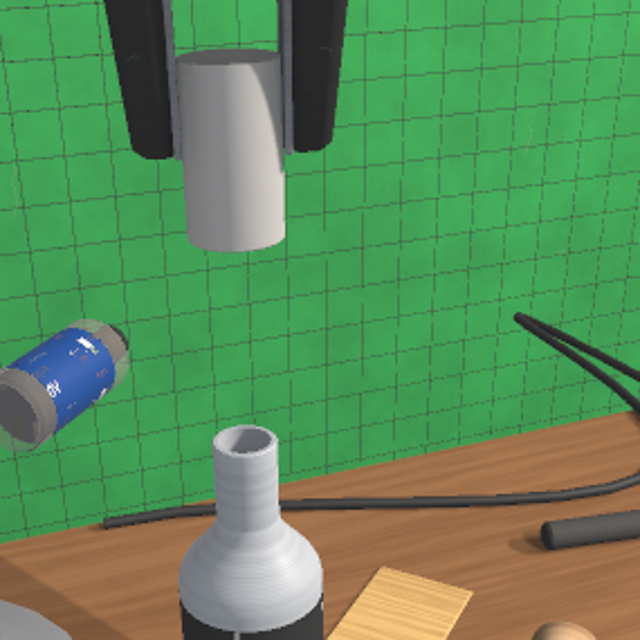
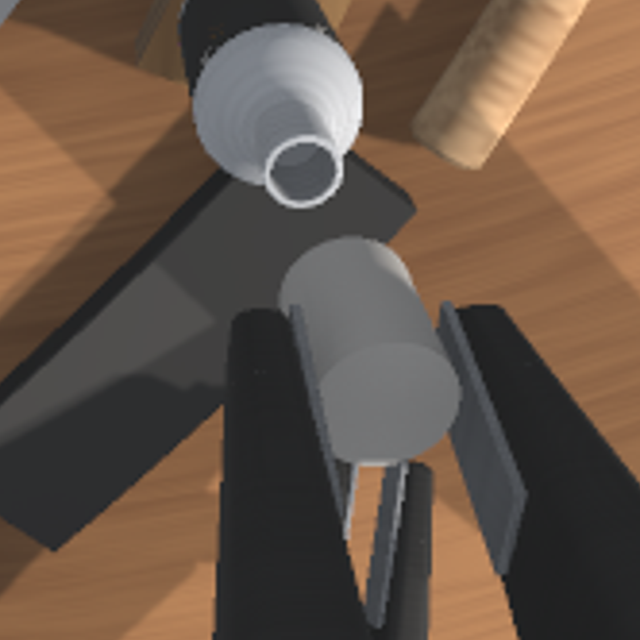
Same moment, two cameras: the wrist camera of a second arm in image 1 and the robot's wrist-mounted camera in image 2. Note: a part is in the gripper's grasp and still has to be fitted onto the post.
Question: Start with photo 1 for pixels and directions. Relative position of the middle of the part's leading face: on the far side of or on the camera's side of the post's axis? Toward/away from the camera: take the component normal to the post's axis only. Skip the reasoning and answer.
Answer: Camera's side
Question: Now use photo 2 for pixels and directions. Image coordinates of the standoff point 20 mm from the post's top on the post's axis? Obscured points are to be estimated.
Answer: (321, 220)
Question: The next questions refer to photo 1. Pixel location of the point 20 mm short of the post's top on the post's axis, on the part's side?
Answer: (240, 348)
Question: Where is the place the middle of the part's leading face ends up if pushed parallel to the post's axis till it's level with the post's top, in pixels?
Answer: (245, 443)
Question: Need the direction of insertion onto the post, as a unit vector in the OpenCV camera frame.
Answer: [0.02, 0.89, 0.46]
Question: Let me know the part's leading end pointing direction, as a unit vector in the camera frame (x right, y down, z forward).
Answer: [0.02, 0.89, 0.46]
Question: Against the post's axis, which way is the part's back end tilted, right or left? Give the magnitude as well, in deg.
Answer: 0°
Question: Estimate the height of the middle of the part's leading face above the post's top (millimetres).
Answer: 42.6 mm
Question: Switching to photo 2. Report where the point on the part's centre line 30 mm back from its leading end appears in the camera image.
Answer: (383, 400)
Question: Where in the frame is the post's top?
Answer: (303, 172)
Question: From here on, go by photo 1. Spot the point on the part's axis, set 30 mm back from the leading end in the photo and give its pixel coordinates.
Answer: (228, 64)
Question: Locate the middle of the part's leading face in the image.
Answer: (236, 237)
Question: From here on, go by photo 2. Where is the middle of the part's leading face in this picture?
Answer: (344, 293)
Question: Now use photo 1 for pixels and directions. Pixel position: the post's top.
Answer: (244, 440)
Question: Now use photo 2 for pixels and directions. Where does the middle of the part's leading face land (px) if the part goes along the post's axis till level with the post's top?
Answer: (303, 181)
